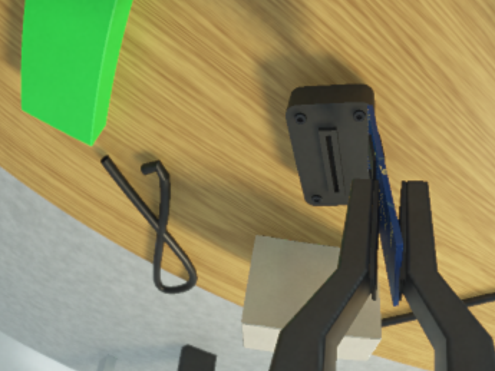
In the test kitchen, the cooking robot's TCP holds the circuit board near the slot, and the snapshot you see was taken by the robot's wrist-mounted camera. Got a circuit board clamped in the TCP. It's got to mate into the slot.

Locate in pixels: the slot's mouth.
(332, 166)
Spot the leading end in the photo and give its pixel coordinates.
(370, 141)
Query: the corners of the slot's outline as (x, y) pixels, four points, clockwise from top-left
(325, 135), (330, 135), (339, 192), (334, 192)
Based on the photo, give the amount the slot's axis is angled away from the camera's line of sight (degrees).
44°
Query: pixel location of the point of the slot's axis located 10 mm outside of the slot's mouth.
(331, 185)
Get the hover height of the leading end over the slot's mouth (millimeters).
9.8 mm
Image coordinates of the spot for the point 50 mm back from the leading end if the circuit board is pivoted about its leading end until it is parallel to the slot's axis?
(373, 271)
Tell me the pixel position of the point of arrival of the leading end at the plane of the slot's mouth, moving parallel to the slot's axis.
(370, 123)
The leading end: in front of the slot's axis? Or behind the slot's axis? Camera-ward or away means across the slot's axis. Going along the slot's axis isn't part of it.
In front
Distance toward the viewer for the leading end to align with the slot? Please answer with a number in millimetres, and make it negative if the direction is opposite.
-21.5
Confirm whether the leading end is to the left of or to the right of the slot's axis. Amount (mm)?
Right, 13.0 mm
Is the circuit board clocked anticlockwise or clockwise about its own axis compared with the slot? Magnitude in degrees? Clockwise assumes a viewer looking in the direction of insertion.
Clockwise, 2°
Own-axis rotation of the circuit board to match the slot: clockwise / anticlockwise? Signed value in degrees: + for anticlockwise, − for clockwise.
2
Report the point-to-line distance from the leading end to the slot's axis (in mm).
25.1 mm
